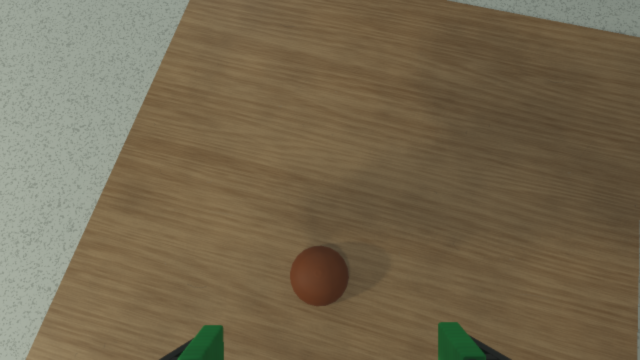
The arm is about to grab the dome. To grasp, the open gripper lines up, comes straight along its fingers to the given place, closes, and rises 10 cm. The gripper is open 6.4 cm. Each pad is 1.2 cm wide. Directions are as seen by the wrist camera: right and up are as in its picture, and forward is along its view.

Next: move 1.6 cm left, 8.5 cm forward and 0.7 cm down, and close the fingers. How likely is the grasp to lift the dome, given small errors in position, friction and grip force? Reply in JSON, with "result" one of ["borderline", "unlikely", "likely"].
{"result": "unlikely"}
